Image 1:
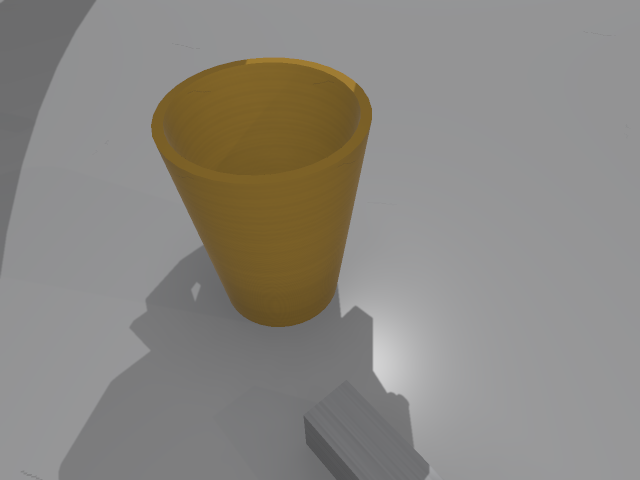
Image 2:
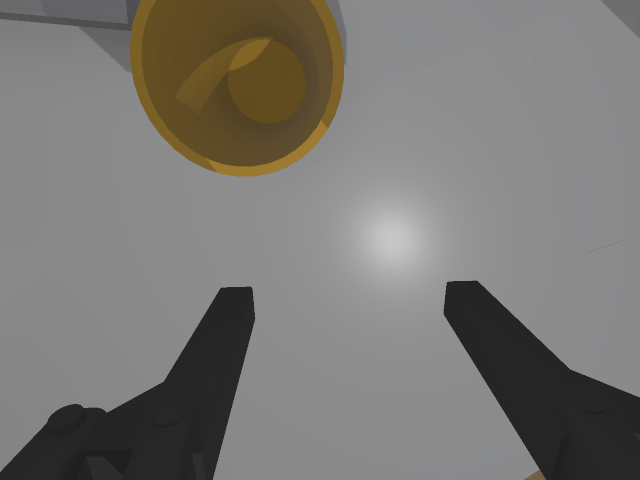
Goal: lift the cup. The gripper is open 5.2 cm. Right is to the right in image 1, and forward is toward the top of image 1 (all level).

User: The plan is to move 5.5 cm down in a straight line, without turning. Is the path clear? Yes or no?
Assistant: Yes
